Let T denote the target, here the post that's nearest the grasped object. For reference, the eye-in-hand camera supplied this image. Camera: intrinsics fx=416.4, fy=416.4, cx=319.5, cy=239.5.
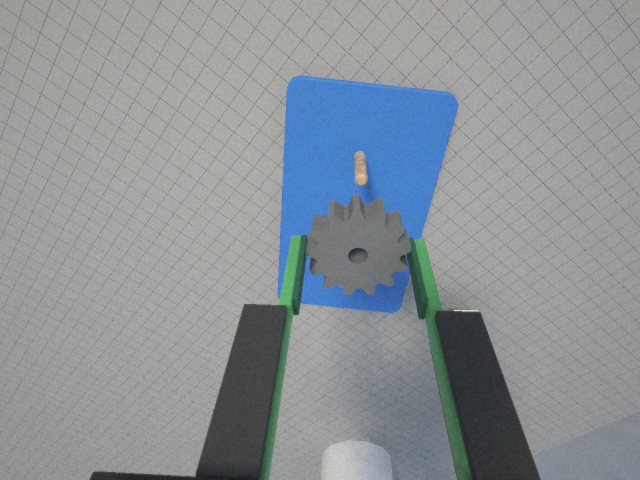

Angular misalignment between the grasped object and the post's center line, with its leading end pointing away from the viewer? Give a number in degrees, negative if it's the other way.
2

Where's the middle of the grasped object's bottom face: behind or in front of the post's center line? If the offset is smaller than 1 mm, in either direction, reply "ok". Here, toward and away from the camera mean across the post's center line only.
behind

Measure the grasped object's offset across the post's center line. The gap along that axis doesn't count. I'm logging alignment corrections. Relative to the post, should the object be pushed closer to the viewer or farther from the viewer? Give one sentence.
It should be pushed closer to the viewer.

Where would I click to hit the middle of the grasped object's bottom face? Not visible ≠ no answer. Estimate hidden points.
(357, 238)

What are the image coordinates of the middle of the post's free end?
(361, 181)

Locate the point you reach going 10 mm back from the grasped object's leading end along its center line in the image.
(357, 251)

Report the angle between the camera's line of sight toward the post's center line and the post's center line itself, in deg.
27°

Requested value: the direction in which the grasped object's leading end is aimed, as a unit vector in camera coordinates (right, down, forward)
[0.04, -0.55, 0.83]

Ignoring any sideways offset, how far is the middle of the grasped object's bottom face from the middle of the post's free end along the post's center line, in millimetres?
44.1 mm

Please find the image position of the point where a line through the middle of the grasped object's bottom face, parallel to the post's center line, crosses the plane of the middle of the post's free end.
(355, 191)

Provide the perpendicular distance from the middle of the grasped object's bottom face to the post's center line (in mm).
6.9 mm
